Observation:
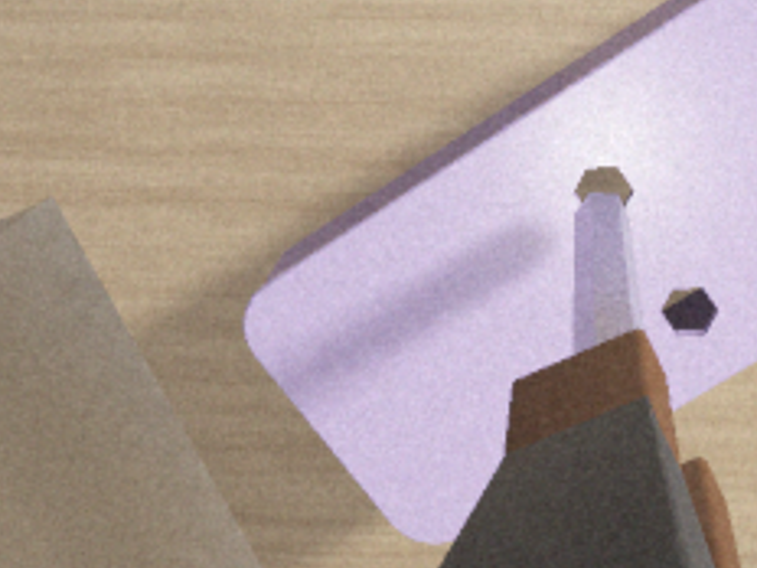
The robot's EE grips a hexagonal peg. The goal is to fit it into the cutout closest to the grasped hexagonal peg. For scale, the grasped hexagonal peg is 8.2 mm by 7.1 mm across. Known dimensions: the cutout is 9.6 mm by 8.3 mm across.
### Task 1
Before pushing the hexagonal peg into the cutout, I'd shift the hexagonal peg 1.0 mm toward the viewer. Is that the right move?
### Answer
Not yet. Swing the hexagonal peg's rear end 3° away from the viewer, pivoting on its tip. Turn it 10° anticlockwise, as seen from its rear end. Then make that move, and slide it straight in.
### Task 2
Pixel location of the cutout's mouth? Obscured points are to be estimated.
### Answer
[603, 192]
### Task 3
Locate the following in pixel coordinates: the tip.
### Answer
[601, 216]
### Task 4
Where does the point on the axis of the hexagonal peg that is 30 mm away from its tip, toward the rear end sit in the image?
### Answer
[607, 299]
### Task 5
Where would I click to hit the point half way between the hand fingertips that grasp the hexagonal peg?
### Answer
[620, 444]
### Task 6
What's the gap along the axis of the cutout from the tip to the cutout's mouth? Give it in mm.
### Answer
7.3 mm
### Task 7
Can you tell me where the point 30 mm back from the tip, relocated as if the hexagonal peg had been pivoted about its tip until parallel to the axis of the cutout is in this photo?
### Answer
[605, 309]
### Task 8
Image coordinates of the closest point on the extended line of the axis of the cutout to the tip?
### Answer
[604, 210]
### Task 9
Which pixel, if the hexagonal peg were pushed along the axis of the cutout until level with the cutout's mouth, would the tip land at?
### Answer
[601, 198]
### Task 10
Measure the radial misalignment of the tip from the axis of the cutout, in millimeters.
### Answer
1.1 mm
